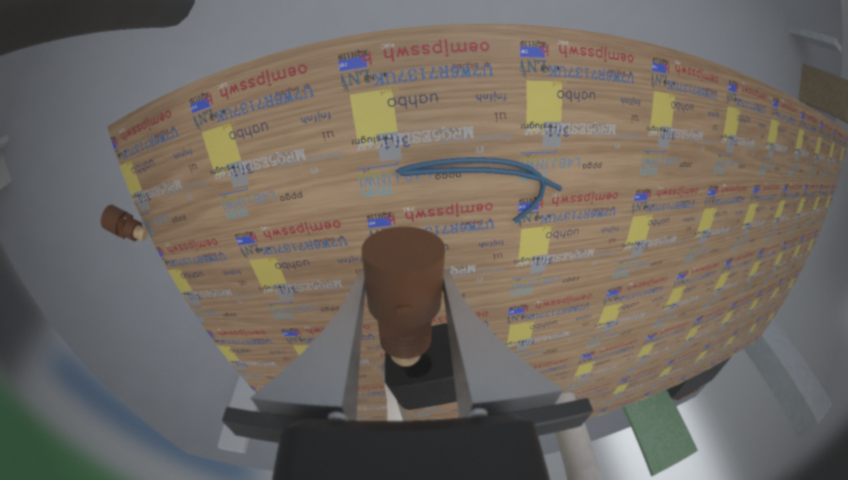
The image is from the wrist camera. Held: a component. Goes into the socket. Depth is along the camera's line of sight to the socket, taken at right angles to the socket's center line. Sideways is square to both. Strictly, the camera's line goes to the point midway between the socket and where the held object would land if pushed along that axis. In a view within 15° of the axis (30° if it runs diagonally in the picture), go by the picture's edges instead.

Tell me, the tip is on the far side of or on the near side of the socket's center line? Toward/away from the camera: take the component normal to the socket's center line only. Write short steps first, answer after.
Tip at (405, 355), socket at (417, 364)
Gap along the axis ≈ 4.9 mm
Pushed straight in, it lands at (408, 360)
Its miss has a component of 7.7 px to the far side
Scale that way ≈ 1.39 px/mm
Offset = 7.7 / 1.39 = 5.5 mm
Answer: Far side
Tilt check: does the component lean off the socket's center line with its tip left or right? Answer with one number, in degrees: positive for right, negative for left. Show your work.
Tip at (405, 355)
50 mm back along its center line: (404, 288)
If it were straight, that would be at (374, 292)
The difference has a component of 28.5 px right
At about 2.21 px/mm, that's 28.5 / 2.21 = 12.9 mm
Its rear end leans asin(12.9 / 50) = 15° that way, so its tip points left
Answer: -15
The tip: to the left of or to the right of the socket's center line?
Left
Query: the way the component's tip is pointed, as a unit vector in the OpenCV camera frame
[-0.01, 0.85, 0.53]
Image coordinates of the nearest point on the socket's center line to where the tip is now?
(414, 360)
